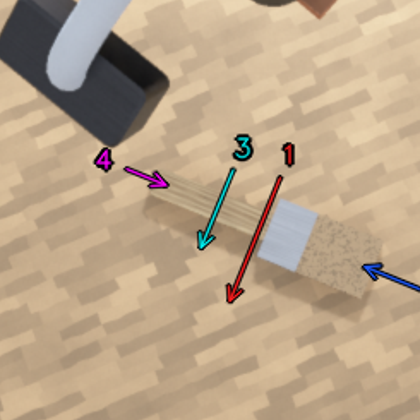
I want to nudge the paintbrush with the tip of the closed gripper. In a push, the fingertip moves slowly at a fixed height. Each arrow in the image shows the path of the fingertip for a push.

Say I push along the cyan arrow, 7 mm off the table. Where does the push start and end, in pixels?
From (233, 169) to (201, 247)

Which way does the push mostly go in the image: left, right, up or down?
down

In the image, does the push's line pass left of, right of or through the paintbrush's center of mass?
Left of it

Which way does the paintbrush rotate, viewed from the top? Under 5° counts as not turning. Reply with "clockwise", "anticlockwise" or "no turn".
anticlockwise
